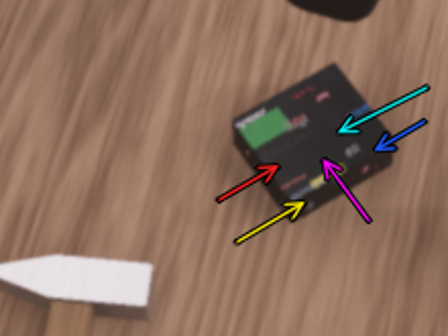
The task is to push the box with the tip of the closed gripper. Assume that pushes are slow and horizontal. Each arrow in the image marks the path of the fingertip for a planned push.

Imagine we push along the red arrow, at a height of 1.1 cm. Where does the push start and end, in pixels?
From [218, 199] to [276, 166]

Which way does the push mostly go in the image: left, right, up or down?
right

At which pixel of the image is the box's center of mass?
[313, 142]

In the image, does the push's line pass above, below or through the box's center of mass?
Through it

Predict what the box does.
It slides along with almost no turn.
